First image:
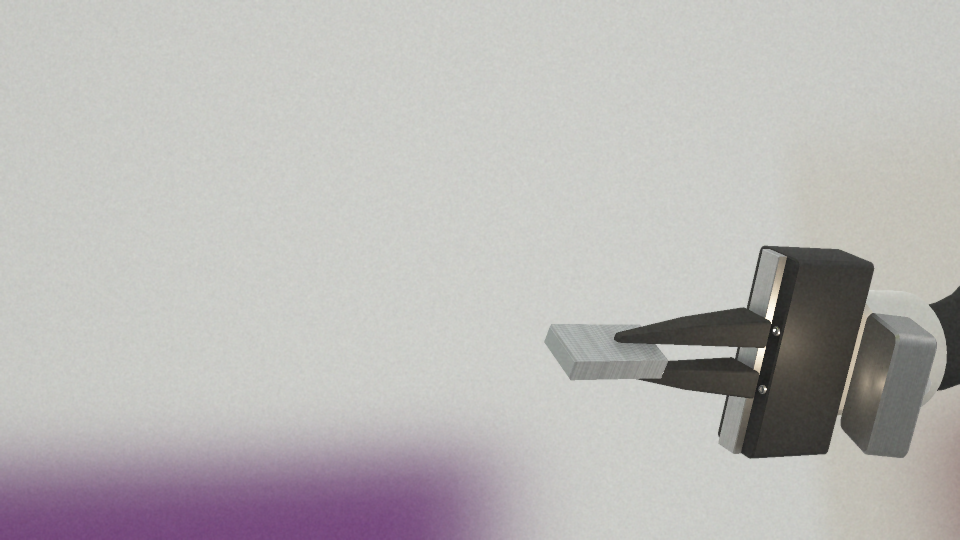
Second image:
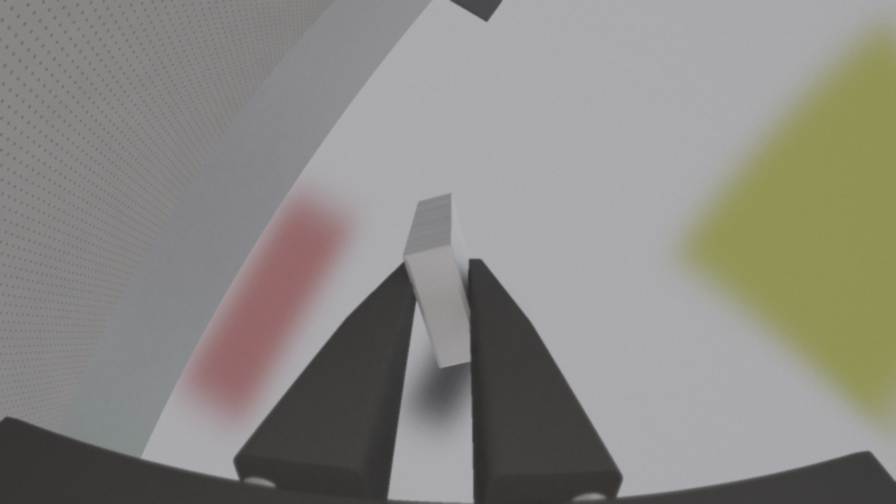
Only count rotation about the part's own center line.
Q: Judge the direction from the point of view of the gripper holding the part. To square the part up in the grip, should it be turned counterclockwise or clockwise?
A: Clockwise

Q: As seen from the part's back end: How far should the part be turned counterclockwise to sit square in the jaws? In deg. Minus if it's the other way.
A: -16

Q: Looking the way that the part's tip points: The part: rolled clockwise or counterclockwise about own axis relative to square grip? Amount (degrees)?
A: Counterclockwise, 16 deg
